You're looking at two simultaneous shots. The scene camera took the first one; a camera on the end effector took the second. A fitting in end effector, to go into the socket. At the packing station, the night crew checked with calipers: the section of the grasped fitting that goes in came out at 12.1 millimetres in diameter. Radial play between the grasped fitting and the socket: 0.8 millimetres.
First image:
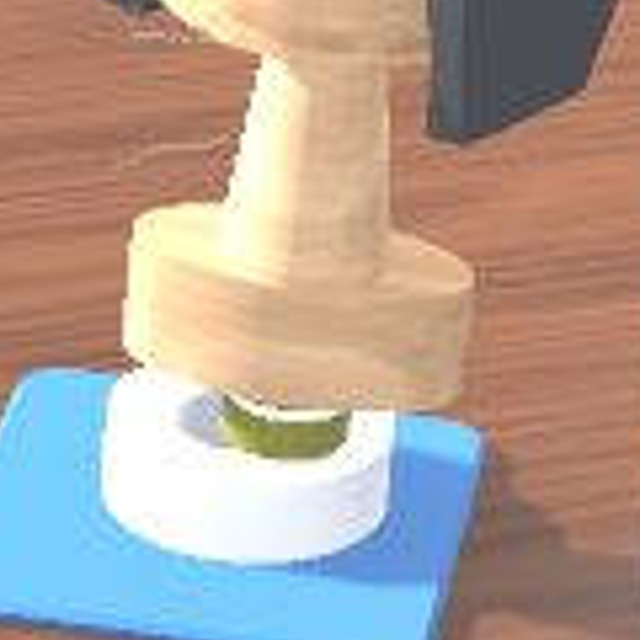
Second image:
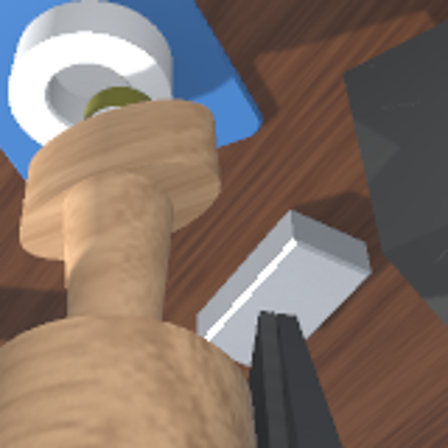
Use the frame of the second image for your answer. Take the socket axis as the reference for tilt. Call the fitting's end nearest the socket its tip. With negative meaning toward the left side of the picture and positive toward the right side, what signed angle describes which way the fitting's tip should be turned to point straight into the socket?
+2.2°
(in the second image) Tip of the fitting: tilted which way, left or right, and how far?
2.2° to the left
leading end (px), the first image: (284, 430)
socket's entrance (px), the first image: (250, 416)
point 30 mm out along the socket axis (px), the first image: (271, 128)
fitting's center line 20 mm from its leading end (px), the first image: (305, 241)
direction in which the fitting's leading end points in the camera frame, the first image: [-0.11, 0.88, 0.46]
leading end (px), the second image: (121, 113)
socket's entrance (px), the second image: (89, 98)
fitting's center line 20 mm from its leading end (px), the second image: (117, 218)
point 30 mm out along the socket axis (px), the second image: (68, 263)
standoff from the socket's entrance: 1.2 mm
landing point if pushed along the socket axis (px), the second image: (121, 107)
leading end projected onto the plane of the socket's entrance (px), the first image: (283, 442)
